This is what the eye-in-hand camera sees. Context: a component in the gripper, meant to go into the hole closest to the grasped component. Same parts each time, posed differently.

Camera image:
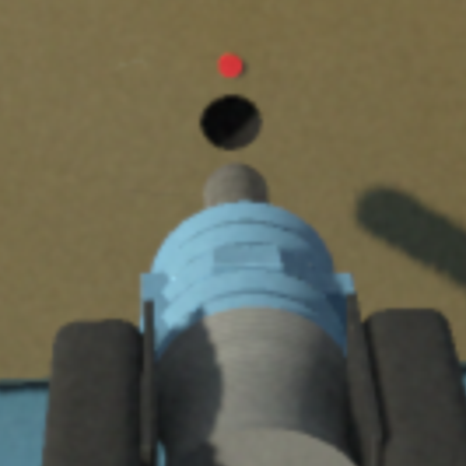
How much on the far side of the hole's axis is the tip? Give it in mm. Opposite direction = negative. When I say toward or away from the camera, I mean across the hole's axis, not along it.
-0.1
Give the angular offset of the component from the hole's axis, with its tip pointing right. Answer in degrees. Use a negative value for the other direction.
-0.1
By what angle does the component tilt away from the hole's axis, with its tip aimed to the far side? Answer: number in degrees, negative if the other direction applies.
0.0

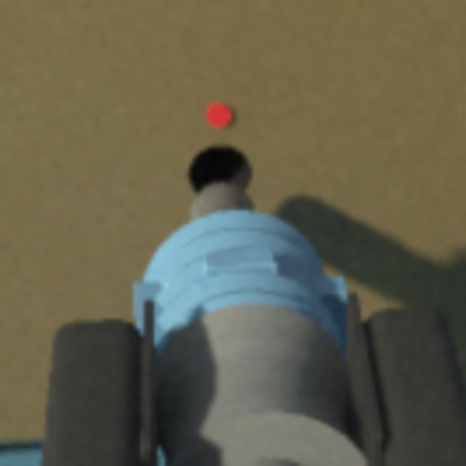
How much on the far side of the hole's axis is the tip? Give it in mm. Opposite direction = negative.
0.0
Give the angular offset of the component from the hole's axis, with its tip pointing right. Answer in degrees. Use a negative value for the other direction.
-1.8
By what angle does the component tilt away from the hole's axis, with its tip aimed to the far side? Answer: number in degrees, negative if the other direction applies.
2.7

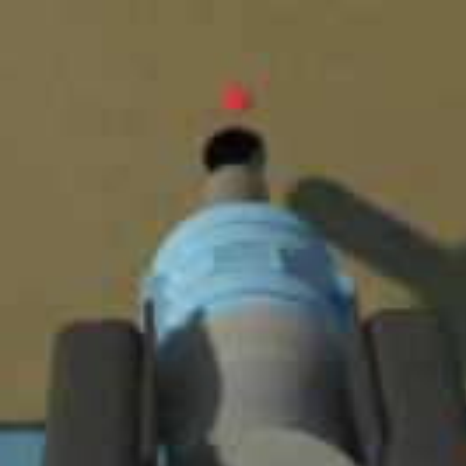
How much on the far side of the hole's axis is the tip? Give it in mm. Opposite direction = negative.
0.0
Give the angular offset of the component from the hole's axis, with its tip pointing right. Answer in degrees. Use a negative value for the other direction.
-0.2
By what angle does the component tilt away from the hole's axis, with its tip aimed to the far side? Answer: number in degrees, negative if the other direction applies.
0.0

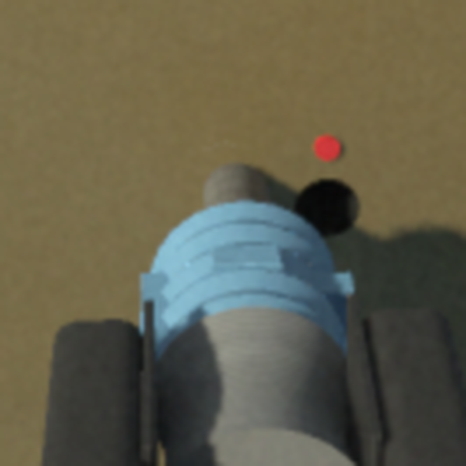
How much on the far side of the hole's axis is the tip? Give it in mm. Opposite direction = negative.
-2.7
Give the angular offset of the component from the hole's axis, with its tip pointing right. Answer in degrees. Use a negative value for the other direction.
0.0
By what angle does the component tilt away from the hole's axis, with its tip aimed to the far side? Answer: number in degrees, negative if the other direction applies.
-0.1

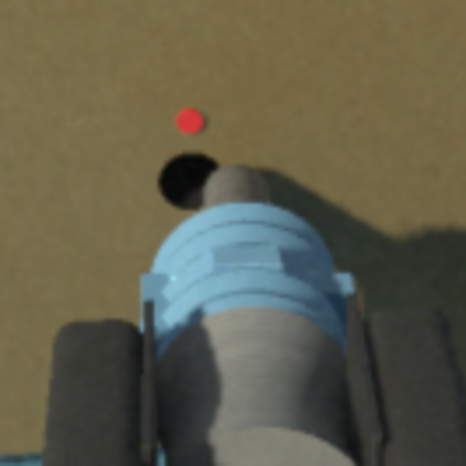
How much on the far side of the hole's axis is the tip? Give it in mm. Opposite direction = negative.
0.4
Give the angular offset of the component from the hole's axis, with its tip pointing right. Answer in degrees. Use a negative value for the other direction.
1.9
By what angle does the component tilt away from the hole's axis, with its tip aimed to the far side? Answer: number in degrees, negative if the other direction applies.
0.2
